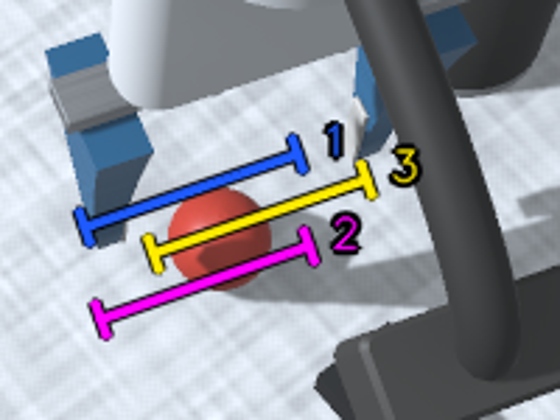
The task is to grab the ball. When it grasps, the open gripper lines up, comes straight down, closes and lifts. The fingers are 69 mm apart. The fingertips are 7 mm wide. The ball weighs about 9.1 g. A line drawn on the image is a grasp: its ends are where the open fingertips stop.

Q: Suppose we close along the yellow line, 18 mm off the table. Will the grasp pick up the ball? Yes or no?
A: Yes
